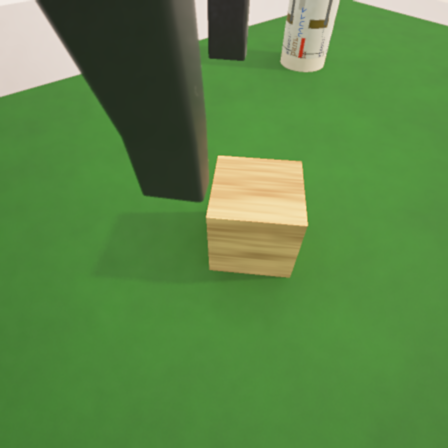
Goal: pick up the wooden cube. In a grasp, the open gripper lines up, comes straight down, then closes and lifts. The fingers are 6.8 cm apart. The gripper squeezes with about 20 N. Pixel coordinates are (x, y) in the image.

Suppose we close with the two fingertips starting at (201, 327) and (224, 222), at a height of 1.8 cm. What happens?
A finger hits the wooden cube on the way in.
